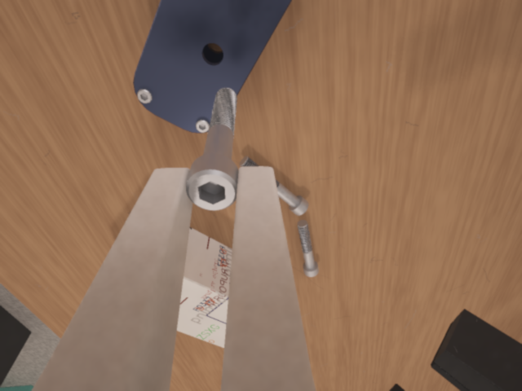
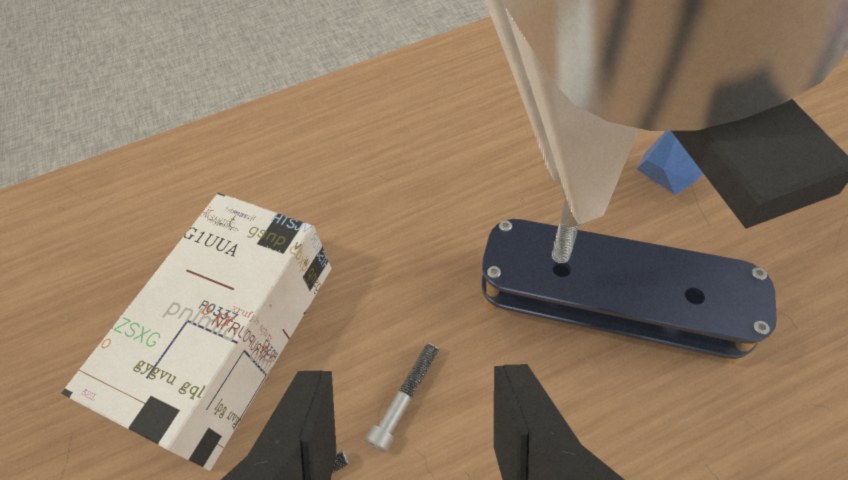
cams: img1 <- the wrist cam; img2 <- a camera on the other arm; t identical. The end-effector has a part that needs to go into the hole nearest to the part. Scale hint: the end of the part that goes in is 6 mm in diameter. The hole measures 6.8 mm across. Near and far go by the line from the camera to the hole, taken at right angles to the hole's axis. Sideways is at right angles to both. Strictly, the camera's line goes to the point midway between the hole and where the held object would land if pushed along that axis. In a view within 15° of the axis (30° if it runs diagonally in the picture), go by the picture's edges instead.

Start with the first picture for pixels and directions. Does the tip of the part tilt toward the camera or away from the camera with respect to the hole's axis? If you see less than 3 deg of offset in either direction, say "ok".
ok
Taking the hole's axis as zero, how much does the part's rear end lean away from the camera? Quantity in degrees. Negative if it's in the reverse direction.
0
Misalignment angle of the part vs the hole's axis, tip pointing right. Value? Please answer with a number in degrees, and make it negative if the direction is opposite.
-1
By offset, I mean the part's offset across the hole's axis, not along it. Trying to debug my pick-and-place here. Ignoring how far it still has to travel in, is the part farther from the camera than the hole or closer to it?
Farther
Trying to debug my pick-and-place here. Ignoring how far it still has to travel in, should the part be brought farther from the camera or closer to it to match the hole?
Closer
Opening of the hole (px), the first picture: (212, 54)
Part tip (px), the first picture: (226, 97)
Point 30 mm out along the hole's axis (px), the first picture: (199, 89)
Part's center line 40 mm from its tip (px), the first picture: (213, 184)
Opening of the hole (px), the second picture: (561, 269)
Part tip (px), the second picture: (560, 255)
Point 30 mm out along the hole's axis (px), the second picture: (574, 222)
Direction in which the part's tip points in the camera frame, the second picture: [0.09, 0.53, 0.85]
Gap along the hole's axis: 0.021 m
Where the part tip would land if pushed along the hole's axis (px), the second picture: (552, 285)
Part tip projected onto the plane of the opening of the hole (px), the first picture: (231, 73)
